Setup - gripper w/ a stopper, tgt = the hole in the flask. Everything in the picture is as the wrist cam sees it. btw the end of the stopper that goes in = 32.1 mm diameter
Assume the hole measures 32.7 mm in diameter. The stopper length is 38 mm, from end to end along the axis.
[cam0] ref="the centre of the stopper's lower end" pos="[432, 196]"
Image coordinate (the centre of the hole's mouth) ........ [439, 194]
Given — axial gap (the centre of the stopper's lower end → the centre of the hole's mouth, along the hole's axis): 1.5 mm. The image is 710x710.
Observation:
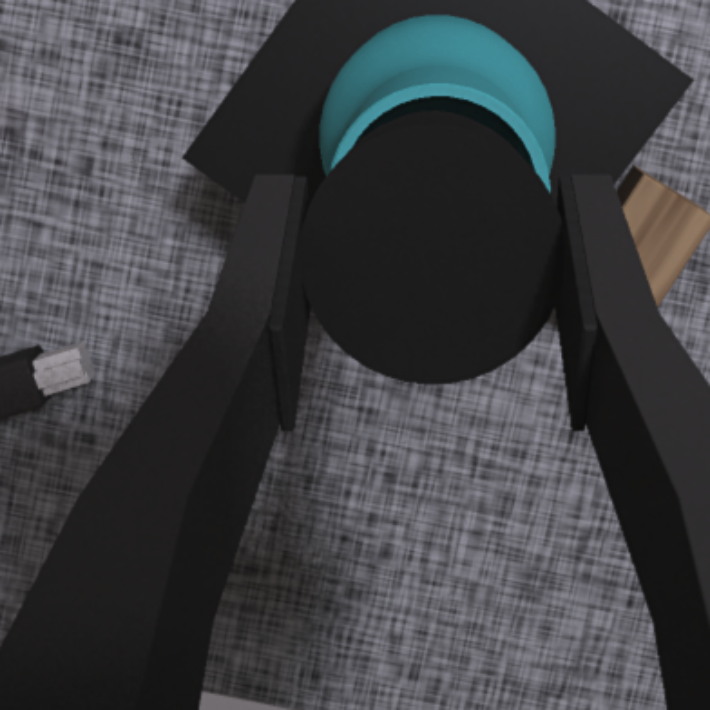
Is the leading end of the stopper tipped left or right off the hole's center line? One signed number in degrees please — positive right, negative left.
0
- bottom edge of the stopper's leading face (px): [432, 279]
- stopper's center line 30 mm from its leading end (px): [432, 241]
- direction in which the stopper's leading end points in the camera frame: [0.00, -0.10, 0.99]
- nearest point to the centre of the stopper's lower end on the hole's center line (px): [439, 196]
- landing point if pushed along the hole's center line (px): [432, 194]
